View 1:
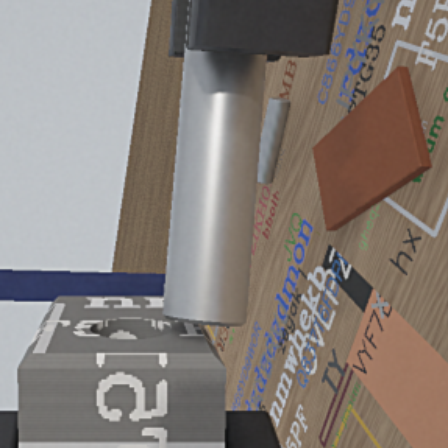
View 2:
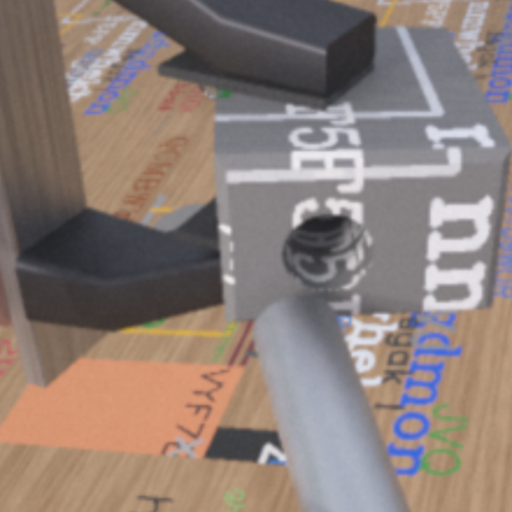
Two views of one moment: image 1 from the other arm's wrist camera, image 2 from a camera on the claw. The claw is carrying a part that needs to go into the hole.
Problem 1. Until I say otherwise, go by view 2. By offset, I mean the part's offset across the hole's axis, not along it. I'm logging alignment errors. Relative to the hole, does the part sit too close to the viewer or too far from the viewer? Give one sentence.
It sits too far from the viewer.
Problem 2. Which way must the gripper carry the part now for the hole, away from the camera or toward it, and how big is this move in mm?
Toward the camera, 10.4 mm.
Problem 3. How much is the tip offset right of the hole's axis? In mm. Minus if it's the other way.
-6.0
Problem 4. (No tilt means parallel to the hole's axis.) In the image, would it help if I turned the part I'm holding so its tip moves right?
Yes
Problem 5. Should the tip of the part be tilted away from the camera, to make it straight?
Yes
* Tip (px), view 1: [203, 321]
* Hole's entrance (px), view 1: [130, 328]
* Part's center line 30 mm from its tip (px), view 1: [219, 126]
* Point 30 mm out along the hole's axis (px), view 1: [131, 137]
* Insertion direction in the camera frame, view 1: [0.00, 1.00, 0.10]
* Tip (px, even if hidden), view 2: [294, 325]
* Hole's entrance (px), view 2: [328, 253]
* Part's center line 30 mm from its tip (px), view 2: [347, 487]
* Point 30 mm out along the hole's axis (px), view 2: [350, 394]
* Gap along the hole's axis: 2.3 mm
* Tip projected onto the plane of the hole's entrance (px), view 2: [293, 316]
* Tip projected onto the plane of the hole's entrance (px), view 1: [203, 336]
